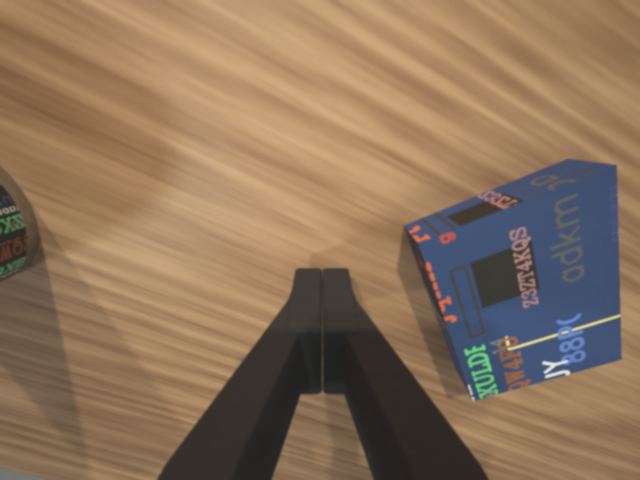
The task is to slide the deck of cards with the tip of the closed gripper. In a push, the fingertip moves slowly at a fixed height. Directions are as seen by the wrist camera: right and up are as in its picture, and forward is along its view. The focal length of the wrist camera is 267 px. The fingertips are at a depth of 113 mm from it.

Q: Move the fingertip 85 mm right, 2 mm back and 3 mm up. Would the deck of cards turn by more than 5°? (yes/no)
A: yes
